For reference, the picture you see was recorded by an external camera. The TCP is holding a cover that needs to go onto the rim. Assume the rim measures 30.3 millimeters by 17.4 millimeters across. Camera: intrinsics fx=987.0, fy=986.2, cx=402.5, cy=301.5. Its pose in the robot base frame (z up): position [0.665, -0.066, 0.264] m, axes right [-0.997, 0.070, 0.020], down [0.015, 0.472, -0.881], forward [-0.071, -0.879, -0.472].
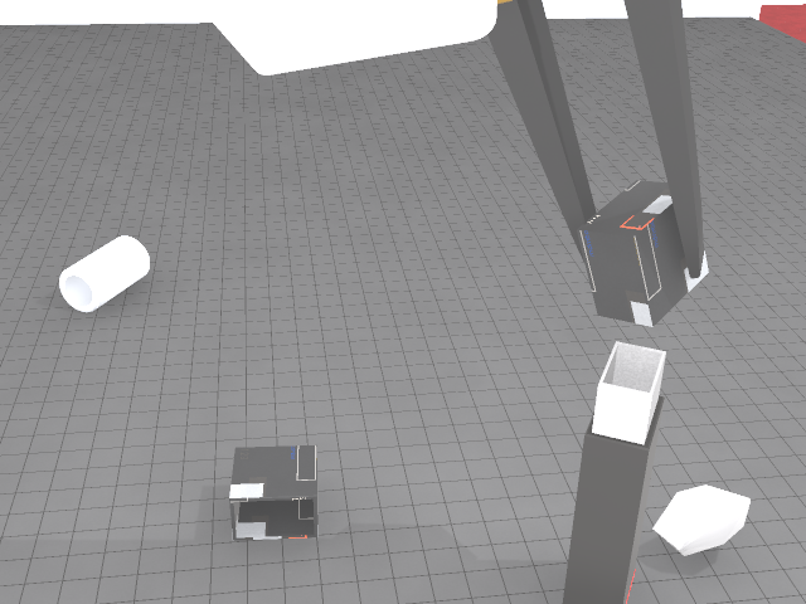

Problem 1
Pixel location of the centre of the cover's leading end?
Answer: (653,294)
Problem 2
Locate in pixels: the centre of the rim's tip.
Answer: (633,367)
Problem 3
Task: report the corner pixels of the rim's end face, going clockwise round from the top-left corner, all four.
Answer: (616,341), (666,351), (652,396), (598,384)
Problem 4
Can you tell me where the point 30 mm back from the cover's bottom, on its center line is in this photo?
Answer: (637,217)
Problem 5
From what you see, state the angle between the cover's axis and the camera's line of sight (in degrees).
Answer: 59.1°
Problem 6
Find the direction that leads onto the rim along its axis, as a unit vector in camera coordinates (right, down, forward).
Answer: [-0.02, 0.88, 0.47]
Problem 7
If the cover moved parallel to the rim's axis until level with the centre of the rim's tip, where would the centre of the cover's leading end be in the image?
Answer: (646,342)
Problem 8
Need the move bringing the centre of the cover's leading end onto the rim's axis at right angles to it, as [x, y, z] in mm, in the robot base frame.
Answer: [9.2, 16.4, 0.0]
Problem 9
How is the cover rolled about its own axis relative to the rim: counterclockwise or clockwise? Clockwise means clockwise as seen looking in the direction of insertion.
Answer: Clockwise
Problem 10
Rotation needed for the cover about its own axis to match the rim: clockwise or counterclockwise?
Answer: Counterclockwise
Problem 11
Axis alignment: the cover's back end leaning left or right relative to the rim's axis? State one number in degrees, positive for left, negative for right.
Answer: 17.5
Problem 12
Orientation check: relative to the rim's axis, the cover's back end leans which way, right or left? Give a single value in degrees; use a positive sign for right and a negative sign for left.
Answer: -17.5
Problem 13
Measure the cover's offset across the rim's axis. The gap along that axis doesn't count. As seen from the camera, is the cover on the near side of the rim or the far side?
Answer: far
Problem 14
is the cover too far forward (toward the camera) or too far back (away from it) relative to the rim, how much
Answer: too far back, 18.6 mm
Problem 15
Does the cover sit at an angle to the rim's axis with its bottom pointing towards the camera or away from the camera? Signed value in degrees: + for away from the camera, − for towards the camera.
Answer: 6.0
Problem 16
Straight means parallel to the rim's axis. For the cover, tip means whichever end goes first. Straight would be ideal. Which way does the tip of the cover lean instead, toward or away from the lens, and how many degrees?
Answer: Away from the lens, 6.0°
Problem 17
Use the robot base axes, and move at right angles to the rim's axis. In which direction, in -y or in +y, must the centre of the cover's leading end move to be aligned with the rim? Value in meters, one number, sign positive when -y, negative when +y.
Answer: -0.0164
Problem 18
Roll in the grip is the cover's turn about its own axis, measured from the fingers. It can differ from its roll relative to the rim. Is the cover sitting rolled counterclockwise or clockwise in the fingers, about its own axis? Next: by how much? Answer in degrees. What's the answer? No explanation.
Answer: Clockwise, 23.8°
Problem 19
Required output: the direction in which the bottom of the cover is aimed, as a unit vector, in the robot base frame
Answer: [-0.32, 0.01, -0.95]
